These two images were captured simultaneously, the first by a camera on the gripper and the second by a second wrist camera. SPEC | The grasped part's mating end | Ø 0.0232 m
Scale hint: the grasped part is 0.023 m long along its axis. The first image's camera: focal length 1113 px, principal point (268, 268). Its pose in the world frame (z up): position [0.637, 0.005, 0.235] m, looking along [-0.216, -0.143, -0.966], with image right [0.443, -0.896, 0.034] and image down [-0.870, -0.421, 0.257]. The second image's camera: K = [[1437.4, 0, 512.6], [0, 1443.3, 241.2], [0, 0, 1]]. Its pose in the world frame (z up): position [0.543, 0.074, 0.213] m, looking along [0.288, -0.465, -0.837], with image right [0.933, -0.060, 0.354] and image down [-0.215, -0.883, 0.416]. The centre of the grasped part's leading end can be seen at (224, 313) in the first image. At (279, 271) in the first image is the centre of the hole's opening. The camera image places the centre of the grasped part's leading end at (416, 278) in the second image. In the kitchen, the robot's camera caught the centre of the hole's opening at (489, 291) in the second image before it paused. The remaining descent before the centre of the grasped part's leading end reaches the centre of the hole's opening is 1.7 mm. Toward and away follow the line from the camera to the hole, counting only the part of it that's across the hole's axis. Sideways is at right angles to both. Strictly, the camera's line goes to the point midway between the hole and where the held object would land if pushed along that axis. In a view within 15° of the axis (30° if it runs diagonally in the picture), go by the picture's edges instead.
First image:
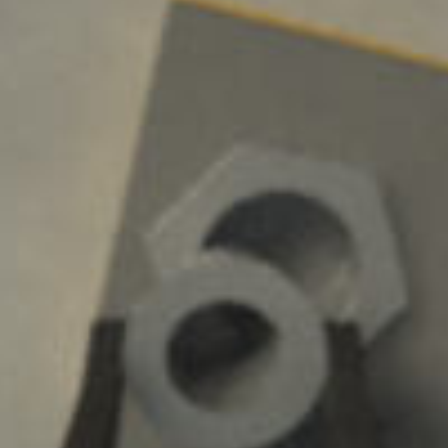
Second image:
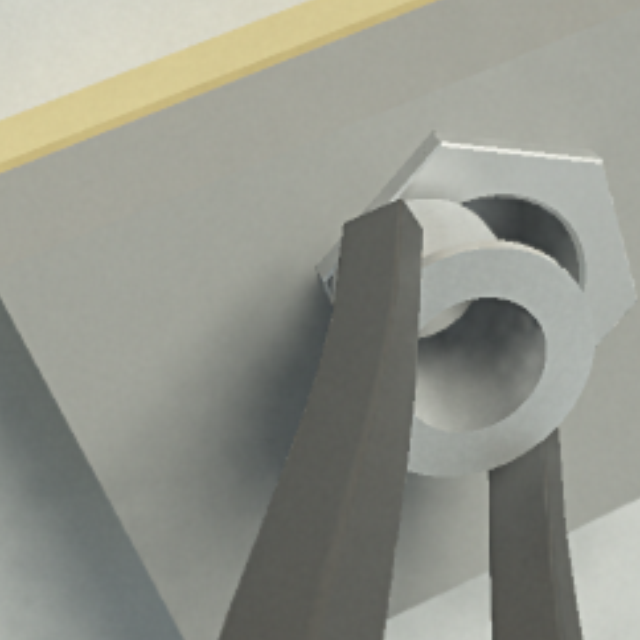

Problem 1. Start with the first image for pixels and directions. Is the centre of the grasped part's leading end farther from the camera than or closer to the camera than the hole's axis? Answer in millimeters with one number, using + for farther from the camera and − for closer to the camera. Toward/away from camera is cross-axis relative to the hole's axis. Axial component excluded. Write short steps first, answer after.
The first image: leading end at (224, 313), hole at (279, 271)
The second image: leading end at (416, 278), hole at (489, 291)
Let g be the gap along the axis, d the offset away from the first image's camera, and s the offset to the right in the first image
s ≈ -10.0 mm
In the first image it looks 5.5 mm out along the axis: 0.26 g + 0.96 d + 0.1 s = 5.5
In the second image it looks -7.2 mm out along the axis: 0.56 g + 0.02 d + 0.83 s = -7.2
Solving: g = 1.7 mm, d = 6.3 mm
Answer: 6.3
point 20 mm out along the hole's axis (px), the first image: (284, 304)
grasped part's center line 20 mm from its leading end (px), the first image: (225, 351)
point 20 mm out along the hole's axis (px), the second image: (543, 362)
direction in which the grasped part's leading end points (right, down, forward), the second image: [-0.36, -0.43, 0.83]
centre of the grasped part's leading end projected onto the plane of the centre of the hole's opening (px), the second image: (412, 273)
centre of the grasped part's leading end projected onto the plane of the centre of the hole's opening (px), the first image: (224, 310)
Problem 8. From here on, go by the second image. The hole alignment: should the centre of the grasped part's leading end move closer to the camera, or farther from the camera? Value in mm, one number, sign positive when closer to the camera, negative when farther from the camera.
-9.6
